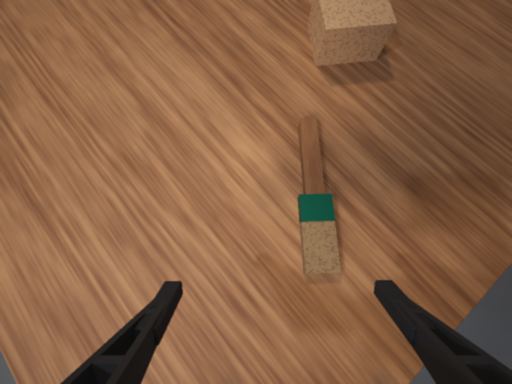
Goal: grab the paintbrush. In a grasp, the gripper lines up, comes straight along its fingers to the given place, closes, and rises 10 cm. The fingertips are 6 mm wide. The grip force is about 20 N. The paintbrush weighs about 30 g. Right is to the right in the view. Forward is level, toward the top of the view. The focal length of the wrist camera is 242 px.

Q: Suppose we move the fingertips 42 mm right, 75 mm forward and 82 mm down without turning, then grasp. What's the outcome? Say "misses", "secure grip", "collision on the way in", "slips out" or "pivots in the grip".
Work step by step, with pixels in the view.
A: Open fingertips: (259, 196) and (368, 195)
Their height above the table: 7 mm
Way in: clear.
The fingers overlap it by 8 mm from their tips.
Width at the pads: 30 mm
Once gripped, the pads press on it head-on.
Weight: about 30 g
Center of mass: (314, 196)
The pads can hold that.
Answer: secure grip

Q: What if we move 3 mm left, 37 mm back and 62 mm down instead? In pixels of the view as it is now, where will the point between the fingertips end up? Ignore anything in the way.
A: (269, 331)

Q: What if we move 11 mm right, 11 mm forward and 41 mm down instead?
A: (288, 266)

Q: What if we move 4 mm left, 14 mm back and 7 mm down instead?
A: (271, 312)
